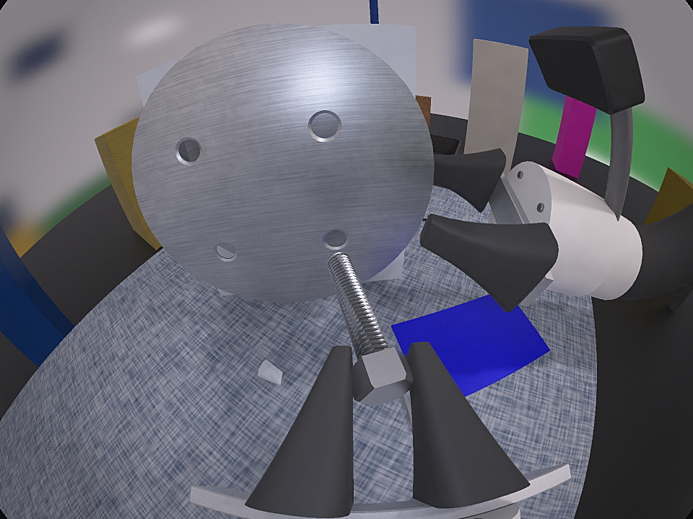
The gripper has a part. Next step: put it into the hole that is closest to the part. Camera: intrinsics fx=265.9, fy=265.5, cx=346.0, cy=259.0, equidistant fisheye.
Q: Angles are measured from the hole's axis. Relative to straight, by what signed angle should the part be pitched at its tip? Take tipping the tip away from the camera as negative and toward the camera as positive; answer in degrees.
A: +3°

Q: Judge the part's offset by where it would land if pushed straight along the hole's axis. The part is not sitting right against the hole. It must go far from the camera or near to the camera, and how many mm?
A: Far from the camera, by 9 mm.

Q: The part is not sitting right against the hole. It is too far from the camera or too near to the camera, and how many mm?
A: Too near to the camera, by 9 mm.

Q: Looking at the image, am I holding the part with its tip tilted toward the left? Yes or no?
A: Yes
